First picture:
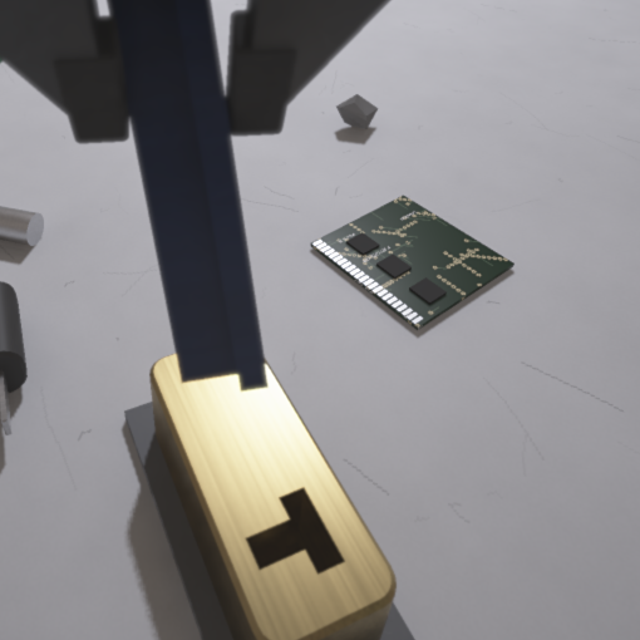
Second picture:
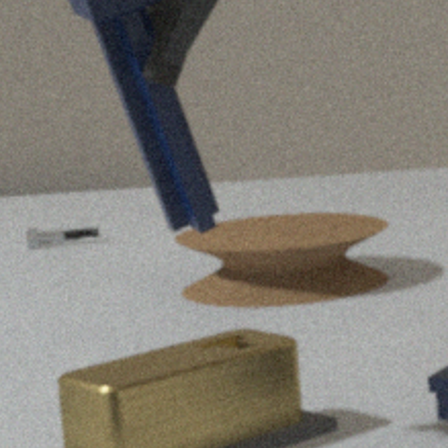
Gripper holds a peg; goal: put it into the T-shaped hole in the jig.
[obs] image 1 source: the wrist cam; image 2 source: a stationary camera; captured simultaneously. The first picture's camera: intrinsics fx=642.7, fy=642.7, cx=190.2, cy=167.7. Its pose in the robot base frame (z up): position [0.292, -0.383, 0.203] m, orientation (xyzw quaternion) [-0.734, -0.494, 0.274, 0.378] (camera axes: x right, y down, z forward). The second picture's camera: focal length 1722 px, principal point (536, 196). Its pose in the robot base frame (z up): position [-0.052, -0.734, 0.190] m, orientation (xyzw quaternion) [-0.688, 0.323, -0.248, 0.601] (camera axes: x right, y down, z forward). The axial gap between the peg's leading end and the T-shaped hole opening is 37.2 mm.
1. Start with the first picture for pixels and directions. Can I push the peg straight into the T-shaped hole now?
No. Swing the peg's top 10 degrees to the right and 16 degrees toward the viewer, pivoting on its leading end. Roll it 19 degrees anticlockwise, as seen from its top. Shift the peg 13.1 mm to the right and 7.9 mm toward the viewer. Then guide it straight in.

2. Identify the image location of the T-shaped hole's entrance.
(288, 537)

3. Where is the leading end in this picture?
(222, 368)

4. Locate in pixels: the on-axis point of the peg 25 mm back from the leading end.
(198, 232)

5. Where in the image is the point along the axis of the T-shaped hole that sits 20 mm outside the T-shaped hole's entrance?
(295, 479)

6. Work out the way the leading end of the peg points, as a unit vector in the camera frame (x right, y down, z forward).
[0.16, 0.94, 0.29]

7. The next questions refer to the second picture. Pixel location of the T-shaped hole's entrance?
(232, 343)

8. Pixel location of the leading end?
(200, 224)

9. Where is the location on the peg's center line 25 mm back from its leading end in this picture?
(170, 141)

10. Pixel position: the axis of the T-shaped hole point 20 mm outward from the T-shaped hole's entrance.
(226, 274)

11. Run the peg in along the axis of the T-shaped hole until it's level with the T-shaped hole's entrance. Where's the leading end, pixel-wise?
(210, 357)

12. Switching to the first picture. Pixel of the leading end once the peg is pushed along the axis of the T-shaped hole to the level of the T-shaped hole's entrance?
(222, 488)

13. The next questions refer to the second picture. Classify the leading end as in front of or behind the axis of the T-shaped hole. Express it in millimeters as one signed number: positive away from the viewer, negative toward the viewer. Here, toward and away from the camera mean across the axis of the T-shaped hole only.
-14.1

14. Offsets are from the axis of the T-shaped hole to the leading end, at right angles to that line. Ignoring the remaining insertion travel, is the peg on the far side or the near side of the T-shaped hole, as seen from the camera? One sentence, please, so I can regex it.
It is on the near side.
